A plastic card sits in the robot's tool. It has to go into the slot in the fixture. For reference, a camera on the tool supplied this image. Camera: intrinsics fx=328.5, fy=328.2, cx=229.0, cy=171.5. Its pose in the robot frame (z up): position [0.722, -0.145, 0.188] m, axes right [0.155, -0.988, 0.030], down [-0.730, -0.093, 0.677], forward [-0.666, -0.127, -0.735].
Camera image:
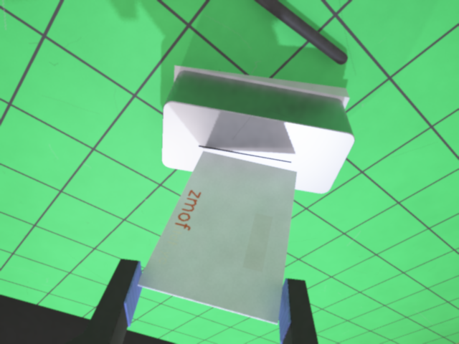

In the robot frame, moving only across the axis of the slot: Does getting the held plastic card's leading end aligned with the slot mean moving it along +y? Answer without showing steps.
yes
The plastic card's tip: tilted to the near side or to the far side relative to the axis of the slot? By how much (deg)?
1° to the far side
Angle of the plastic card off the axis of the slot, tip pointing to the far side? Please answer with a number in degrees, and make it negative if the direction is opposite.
1
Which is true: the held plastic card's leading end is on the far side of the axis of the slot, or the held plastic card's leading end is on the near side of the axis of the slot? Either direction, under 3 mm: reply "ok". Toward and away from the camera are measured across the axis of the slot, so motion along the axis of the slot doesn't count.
ok
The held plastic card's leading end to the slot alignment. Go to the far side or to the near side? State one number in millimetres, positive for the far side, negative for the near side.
-0.5
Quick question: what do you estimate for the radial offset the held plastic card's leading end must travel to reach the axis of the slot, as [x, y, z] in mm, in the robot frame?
[0.1, 2.6, -0.3]
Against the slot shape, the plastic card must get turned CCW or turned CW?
CW
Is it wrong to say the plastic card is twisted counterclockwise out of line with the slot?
No
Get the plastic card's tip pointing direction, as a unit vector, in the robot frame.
[0.01, -0.26, -0.96]
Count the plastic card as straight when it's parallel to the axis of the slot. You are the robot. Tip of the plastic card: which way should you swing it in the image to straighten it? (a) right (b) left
b
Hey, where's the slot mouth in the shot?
(245, 154)
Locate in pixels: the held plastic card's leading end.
(249, 161)
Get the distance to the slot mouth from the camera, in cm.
18.8 cm
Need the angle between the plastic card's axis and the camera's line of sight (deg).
40
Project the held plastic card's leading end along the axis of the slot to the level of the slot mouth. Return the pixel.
(249, 155)
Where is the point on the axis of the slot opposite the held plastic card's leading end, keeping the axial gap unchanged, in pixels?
(244, 160)
